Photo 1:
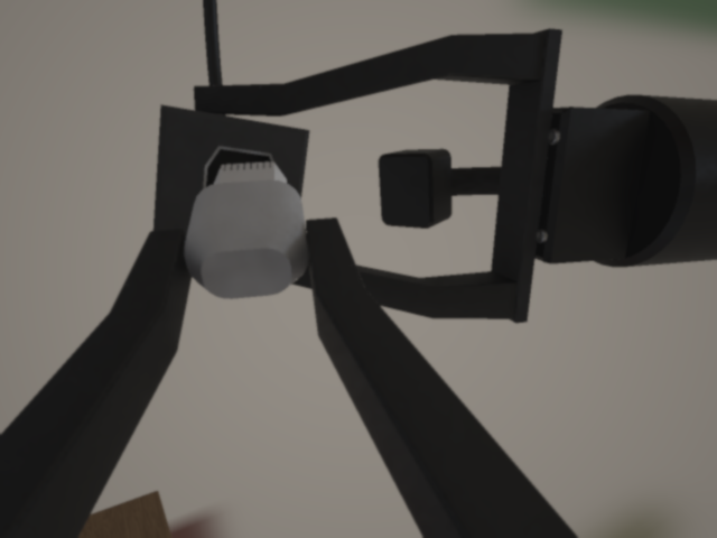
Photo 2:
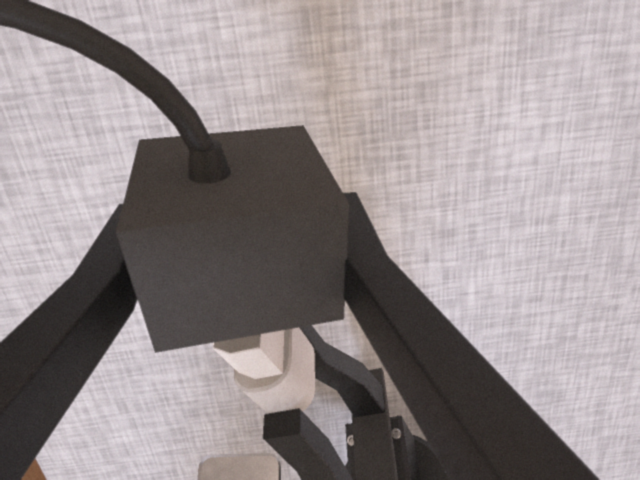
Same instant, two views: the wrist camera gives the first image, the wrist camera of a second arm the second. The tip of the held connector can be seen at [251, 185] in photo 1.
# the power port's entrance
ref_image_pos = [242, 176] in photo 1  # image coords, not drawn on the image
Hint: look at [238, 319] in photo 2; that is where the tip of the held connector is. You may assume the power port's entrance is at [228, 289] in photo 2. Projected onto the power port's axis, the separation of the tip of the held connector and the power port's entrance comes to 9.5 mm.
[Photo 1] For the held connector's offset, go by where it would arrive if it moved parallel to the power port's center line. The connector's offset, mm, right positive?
0.8 mm

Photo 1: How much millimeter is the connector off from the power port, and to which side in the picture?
0.8 mm to the right

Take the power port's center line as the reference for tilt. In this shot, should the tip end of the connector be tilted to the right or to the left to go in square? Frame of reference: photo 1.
It should be tilted to the left.

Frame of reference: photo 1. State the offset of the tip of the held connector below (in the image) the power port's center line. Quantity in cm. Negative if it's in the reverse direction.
0.15

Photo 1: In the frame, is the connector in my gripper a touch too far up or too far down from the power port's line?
down

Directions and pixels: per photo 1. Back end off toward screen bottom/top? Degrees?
Toward screen bottom, 20°

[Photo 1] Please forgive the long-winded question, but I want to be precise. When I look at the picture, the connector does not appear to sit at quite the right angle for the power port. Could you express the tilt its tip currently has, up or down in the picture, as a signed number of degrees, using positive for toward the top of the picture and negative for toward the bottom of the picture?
+20°

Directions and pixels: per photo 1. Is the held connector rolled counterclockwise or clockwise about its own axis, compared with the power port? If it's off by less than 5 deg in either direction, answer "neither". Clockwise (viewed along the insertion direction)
Counterclockwise

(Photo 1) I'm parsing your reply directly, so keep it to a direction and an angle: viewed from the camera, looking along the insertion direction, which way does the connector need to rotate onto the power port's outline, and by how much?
clockwise 14°
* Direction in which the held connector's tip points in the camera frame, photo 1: [-0.15, -0.58, 0.80]
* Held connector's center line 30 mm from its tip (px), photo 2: [285, 372]
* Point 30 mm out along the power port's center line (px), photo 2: [241, 371]
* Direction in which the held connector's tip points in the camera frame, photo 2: [-0.33, -0.64, -0.69]
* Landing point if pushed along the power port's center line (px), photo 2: [234, 291]
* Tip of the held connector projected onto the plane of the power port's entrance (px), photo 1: [245, 182]
